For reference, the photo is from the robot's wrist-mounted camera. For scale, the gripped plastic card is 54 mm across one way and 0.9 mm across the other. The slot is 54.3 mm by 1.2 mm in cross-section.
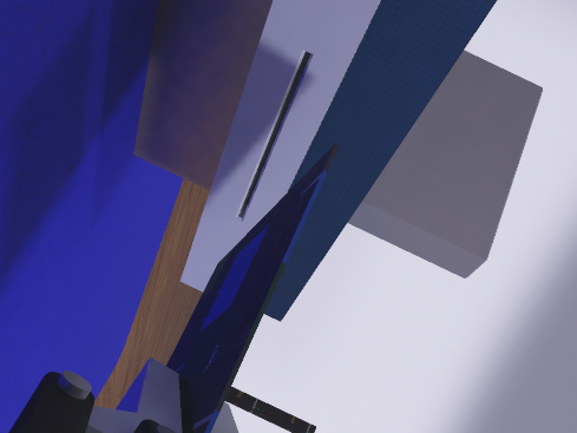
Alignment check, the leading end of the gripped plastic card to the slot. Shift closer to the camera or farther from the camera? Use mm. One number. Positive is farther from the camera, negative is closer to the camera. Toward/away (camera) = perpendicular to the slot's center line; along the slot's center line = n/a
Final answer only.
-4.5
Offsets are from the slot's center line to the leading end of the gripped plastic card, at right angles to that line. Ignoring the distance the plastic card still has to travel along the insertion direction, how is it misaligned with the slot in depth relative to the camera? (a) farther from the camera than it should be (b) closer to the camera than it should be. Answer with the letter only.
a
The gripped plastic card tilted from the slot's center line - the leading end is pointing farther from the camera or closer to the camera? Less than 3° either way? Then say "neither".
neither
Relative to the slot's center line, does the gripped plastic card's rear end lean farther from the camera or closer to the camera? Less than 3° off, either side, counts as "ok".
ok
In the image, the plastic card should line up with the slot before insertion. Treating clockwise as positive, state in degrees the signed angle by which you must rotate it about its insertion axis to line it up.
-14°
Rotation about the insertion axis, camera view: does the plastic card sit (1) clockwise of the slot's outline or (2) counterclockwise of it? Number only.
1
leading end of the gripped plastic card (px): (269, 212)
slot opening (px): (268, 148)
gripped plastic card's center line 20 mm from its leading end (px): (239, 276)
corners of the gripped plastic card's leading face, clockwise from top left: (331, 147), (335, 149), (222, 262), (220, 260)
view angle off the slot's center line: 46°
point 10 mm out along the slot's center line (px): (253, 178)
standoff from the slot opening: 13.0 mm
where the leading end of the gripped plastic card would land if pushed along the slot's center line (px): (288, 174)
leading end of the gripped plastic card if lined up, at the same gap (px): (248, 187)
